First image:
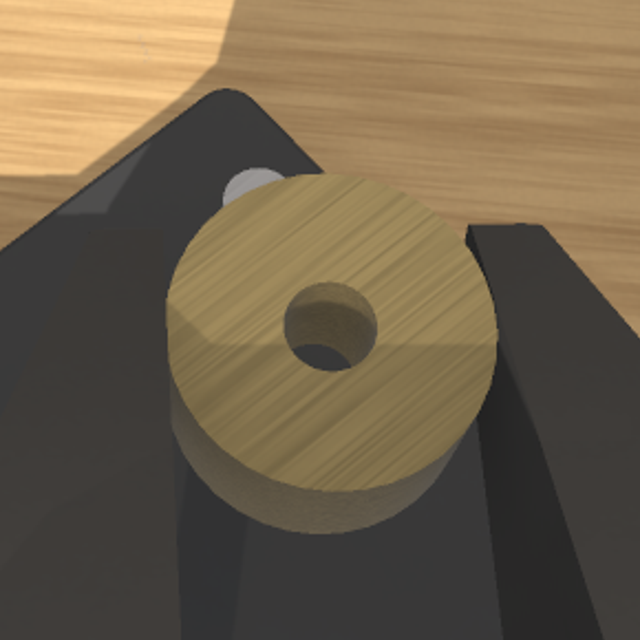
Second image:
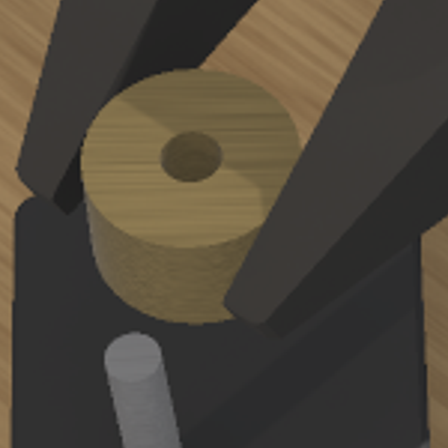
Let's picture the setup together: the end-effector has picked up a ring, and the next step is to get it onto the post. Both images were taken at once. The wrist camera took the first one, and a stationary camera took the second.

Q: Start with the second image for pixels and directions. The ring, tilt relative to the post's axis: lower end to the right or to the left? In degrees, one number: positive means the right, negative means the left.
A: -2
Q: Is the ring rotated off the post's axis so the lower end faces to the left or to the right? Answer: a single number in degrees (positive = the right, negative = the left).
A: -2
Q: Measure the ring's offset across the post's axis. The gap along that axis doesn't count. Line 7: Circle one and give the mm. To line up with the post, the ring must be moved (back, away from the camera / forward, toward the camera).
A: Forward, toward the camera, 14.4 mm
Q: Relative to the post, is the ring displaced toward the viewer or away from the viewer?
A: Away from the viewer
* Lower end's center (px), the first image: [314, 384]
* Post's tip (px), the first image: [259, 201]
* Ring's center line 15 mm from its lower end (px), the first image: [329, 330]
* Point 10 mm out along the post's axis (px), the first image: [267, 152]
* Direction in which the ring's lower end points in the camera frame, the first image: [0.02, 0.41, 0.91]
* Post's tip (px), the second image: [132, 357]
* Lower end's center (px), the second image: [200, 235]
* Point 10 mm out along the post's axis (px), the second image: [122, 311]
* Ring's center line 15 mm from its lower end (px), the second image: [191, 162]
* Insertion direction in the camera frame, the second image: [0.02, 0.57, 0.82]
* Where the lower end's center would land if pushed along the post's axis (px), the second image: [200, 238]
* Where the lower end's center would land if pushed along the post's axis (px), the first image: [313, 387]
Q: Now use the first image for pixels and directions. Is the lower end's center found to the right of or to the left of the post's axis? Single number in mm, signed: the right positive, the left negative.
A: 8.0
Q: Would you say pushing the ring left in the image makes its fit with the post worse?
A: No
